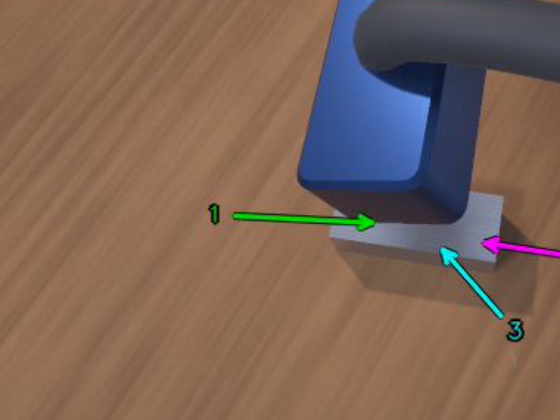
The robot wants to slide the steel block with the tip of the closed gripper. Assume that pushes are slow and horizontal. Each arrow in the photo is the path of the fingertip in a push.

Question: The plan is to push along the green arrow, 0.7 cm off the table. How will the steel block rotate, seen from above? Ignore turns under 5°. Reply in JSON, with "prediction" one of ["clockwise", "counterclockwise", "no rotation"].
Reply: {"prediction": "no rotation"}
